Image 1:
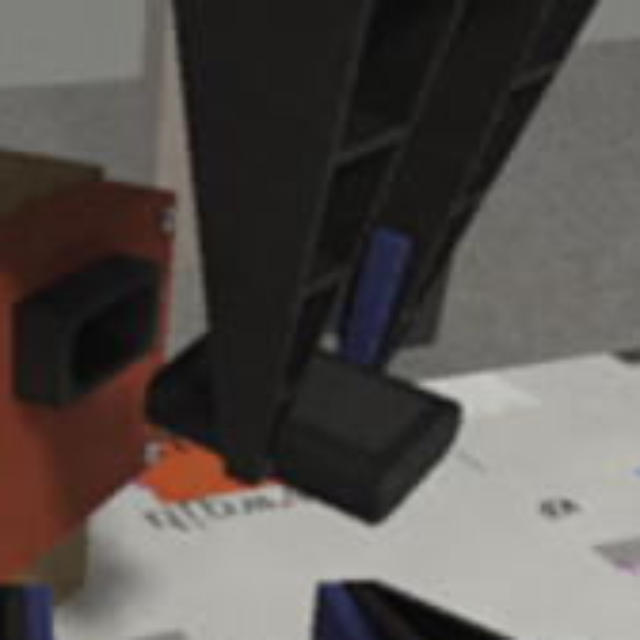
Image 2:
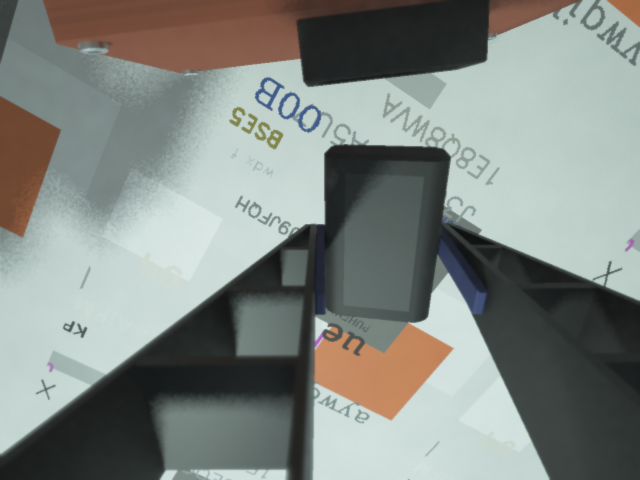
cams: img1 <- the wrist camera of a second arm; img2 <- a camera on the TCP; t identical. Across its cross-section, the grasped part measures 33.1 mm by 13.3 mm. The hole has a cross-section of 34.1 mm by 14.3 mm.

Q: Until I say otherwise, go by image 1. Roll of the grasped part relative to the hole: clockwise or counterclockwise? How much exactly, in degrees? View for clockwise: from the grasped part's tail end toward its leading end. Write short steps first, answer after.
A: Across its leading end, its midline runs from (185,387) to (189,343)
Matched to the hole, that would run from (182,389) to (192,341)
So it's rolled about 10° counterclockwise
Answer: counterclockwise, 10°

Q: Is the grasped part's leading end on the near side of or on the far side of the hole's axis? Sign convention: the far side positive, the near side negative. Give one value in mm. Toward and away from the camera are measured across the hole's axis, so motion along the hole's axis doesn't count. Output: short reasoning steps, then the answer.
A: Image 1: leading end at (187,365), hole at (114,334)
Image 2: leading end at (386,149), hole at (387,76)
Let g be the gap along the axis, d the offset away from image 1's camera, and s the offset downward in image 1
s ≈ 2.6 mm
In image 1 it looks 16.0 mm out along the axis: 0.89 g + 0.45 d = 16.0
In image 2 it looks -1.2 mm across the axis (right is positive): 0.83 d - 0.56 s = -1.2
Solving: g = 17.8 mm, d = 0.3 mm
Answer: 0.3

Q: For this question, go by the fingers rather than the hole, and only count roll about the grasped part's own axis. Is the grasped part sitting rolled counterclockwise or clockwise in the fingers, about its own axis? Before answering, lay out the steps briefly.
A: Across its leading end, its midline runs from (185,387) to (189,343)
Square in the fingers, that would run from (182,389) to (192,341)
So it's rolled about 10° counterclockwise
Answer: counterclockwise

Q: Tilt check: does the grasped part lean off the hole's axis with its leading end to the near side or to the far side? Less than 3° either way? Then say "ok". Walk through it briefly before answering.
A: If it were straight, the grasped part would be seen about 67° from end-on
It's seen about 65° from end-on
Its tail end leans 67 - 65 = 2° to the near side, so its leading end points to the far side
Answer: ok
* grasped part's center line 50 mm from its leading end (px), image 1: (413,462)
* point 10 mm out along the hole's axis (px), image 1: (156,344)
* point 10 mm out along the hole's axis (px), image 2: (389,119)
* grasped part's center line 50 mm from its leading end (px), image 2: (376,304)
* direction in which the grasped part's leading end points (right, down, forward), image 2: [-0.01, -0.90, -0.44]
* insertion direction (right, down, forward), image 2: [-0.11, -0.94, -0.33]
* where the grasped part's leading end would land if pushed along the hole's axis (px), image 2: (382,77)
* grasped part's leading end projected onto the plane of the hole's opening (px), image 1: (111,347)
